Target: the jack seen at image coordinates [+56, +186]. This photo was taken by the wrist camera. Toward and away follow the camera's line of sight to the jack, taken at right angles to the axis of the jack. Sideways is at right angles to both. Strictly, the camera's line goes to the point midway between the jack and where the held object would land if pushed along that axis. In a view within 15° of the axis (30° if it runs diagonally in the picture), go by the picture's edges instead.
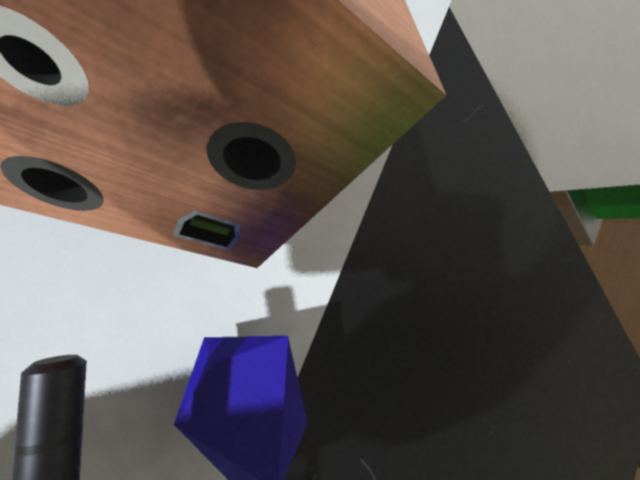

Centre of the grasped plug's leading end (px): [56, 359]
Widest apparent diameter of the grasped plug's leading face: 46 px
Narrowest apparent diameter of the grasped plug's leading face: 6 px
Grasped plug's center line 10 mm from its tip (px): [50, 440]
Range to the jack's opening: 5.3 cm
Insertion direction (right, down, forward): [-0.01, -0.85, 0.52]
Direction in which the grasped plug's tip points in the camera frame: [-0.05, -0.99, 0.13]
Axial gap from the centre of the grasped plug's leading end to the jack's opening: 20 mm
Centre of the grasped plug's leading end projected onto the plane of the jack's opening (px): [113, 231]

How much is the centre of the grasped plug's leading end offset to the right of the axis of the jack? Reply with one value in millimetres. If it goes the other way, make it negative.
9

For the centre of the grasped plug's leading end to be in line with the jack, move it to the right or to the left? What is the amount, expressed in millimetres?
Left, 9 mm

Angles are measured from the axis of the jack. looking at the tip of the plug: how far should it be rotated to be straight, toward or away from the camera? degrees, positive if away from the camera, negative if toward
+16°

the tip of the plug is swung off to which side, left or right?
left

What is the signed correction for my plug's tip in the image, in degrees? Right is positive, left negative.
18°

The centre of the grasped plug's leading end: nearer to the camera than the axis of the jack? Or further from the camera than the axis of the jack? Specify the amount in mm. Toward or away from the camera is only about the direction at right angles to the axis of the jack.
Further, 7 mm
